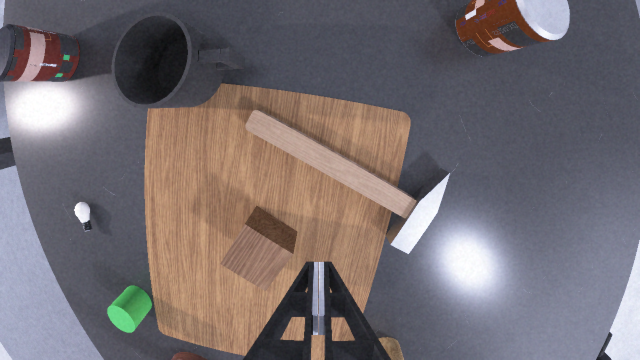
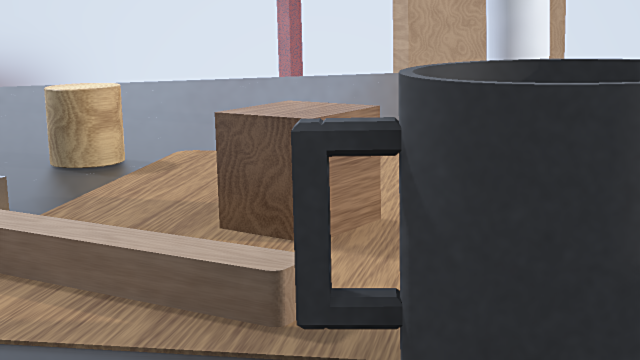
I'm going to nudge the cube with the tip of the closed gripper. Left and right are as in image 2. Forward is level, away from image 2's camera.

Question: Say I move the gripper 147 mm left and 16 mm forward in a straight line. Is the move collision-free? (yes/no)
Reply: yes
